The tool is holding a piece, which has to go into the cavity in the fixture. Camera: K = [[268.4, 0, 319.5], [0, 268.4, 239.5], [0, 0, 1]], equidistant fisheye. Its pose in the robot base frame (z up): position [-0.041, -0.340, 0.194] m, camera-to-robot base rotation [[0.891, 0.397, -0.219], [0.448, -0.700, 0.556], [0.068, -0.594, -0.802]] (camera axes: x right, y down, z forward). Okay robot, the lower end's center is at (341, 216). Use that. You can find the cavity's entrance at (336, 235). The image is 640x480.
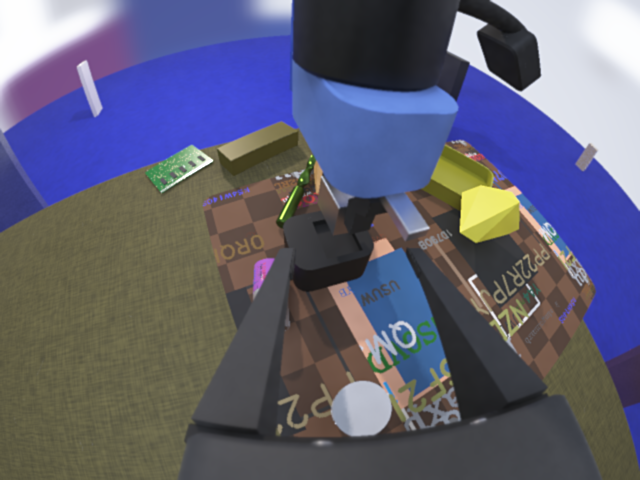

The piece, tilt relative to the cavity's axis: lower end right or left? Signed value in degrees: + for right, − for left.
-2
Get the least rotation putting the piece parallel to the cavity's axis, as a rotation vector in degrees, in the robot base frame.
[5, -1, 0]
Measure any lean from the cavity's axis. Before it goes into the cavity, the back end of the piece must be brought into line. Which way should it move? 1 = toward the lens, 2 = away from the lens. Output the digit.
1
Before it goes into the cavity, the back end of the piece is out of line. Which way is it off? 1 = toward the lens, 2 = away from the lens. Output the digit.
2
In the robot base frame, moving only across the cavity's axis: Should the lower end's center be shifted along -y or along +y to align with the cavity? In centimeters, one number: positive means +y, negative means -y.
-0.14
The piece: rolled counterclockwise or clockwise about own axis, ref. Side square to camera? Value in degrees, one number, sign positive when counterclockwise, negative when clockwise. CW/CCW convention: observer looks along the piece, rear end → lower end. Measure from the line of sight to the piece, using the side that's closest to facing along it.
31
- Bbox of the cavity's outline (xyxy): [312, 215, 363, 259]
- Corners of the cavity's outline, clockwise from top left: (312, 221), (345, 215), (363, 250), (327, 259)
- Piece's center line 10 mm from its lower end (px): (343, 205)
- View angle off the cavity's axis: 38°
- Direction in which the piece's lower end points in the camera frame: [-0.12, 0.65, 0.75]
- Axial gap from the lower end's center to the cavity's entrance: 2.09 cm
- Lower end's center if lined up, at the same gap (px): (340, 217)
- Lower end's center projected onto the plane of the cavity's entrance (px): (337, 234)
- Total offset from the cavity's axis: 0.14 cm
